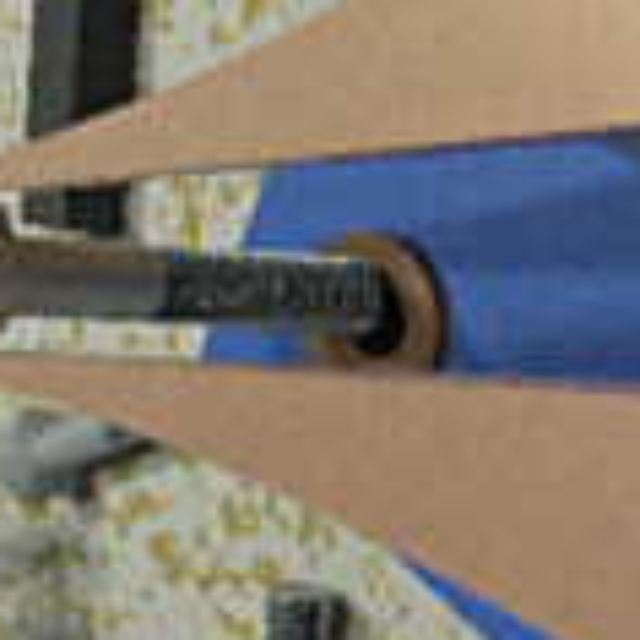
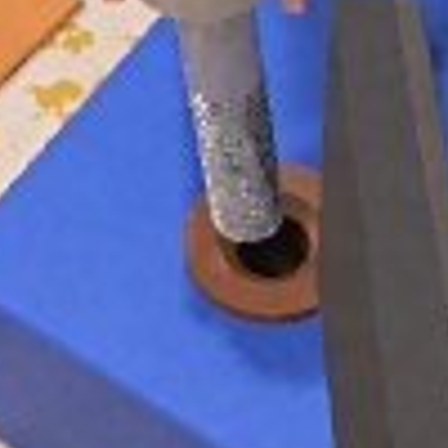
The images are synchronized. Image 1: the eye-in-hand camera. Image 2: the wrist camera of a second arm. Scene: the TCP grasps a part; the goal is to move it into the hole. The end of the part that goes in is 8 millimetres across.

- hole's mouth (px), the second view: [272, 236]
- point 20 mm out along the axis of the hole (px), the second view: [271, 134]
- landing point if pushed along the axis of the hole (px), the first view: [372, 296]
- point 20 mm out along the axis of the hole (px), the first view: [218, 327]
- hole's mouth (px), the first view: [363, 322]
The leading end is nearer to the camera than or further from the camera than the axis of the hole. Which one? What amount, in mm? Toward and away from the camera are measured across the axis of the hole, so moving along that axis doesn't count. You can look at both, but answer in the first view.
nearer, 1.4 mm
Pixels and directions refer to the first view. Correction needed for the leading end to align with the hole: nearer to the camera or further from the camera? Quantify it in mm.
further, 1.4 mm
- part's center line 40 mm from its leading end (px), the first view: [35, 276]
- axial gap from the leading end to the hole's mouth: 2.5 mm
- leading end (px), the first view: [354, 297]
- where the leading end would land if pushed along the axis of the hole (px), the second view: [248, 225]
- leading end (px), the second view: [248, 212]
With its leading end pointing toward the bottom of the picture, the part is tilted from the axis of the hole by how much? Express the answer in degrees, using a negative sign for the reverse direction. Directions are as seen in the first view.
4
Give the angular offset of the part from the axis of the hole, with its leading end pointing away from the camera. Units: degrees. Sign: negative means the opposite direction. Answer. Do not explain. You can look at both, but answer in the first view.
-1
